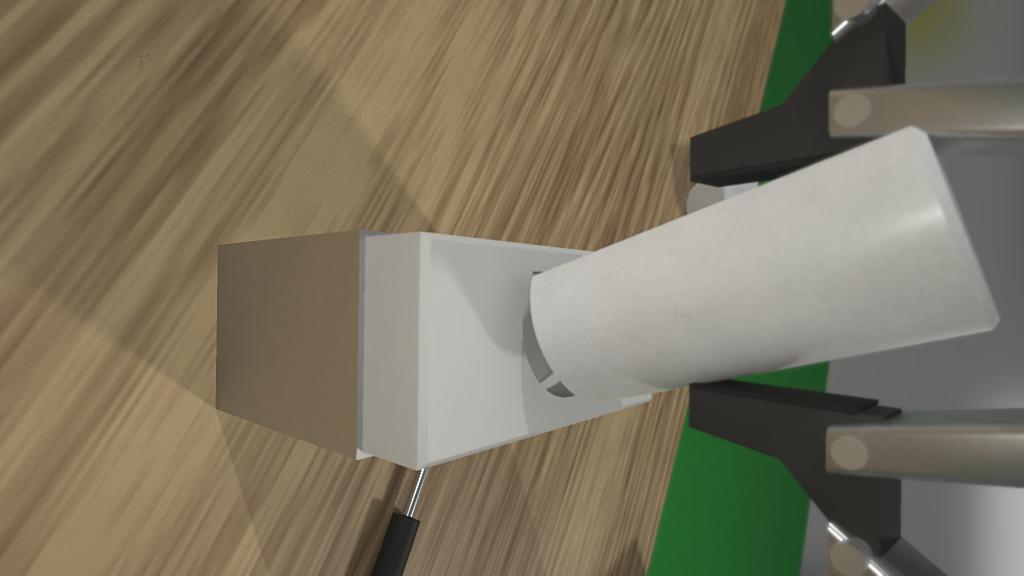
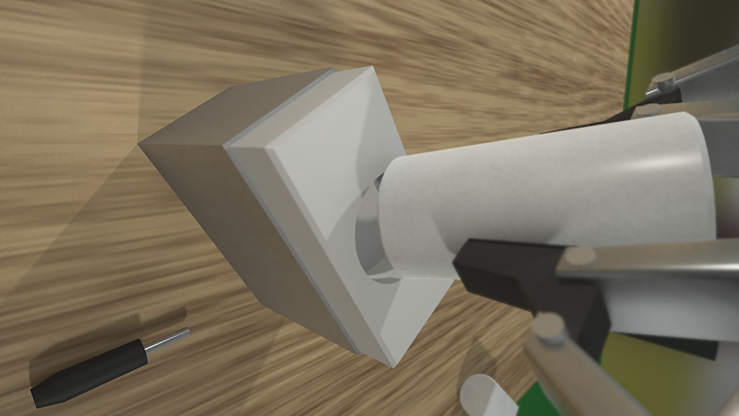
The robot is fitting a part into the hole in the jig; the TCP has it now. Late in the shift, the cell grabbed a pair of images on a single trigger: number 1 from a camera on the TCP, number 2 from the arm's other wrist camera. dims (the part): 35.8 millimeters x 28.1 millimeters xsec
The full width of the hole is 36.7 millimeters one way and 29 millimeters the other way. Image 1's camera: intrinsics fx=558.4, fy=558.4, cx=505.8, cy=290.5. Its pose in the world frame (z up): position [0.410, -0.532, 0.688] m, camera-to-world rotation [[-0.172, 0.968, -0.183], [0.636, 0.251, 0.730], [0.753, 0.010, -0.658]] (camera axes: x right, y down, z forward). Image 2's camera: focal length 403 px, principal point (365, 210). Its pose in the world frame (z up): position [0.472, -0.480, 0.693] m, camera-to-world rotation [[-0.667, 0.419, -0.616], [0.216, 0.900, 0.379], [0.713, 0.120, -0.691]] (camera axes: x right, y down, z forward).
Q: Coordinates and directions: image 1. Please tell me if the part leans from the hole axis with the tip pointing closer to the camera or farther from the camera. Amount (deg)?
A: 2° farther
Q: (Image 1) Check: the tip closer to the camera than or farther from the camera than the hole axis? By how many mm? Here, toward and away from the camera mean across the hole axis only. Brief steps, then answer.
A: Image 1: tip at (580, 322), hole at (571, 318)
Image 2: tip at (405, 217), hole at (396, 226)
Let g be the gap along the axis, d the offset away from image 1's camera, and s the offset downward in image 1
s ≈ 0.8 mm
In image 1 it looks 1.8 mm out along the axis: 0.83 g + 0.56 d = 1.8
In image 2 it looks -3.1 mm across the axis (down is positive): 0.72 d + 0.7 s = -3.1
Solving: g = 5.6 mm, d = -5.1 mm
Answer: 5.1 mm closer
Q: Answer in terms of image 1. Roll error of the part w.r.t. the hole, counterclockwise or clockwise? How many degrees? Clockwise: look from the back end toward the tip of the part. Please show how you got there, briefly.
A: Across its tip, its midline runs from (566, 267) to (594, 379)
Matched to the hole, that would run from (567, 267) to (593, 379)
So it's rolled about 1° counterclockwise
Answer: 1° counterclockwise
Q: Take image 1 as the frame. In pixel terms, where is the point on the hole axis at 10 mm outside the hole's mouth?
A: (609, 320)
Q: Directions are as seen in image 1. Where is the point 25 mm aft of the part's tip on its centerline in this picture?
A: (684, 290)
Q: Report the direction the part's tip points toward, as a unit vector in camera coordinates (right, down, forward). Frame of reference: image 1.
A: [-0.72, 0.28, 0.64]
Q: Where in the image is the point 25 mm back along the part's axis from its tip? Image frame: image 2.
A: (490, 211)
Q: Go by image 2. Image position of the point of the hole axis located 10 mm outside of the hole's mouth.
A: (422, 231)
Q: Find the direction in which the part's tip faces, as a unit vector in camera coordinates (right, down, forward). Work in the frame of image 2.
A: [-0.85, 0.07, 0.52]
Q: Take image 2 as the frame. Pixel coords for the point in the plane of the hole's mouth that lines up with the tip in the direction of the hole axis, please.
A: (390, 214)
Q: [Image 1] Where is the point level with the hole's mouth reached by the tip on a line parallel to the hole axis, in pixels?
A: (559, 321)
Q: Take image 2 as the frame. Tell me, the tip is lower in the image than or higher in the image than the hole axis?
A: higher
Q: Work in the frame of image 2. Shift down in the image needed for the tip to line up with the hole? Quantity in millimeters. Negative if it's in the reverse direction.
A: 3.2
